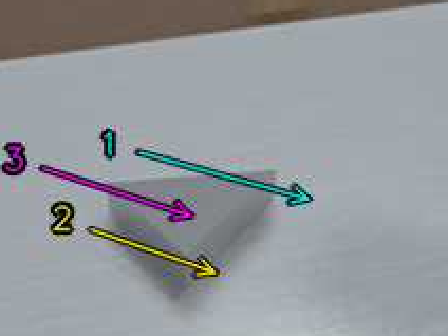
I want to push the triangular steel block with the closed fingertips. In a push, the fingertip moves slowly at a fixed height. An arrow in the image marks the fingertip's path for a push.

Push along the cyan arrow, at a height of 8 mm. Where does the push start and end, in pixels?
From [138, 152] to [308, 199]

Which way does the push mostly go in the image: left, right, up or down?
right

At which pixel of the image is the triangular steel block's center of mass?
[190, 215]

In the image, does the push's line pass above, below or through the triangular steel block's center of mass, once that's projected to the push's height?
Above it

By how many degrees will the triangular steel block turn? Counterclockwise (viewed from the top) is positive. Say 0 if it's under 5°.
-23
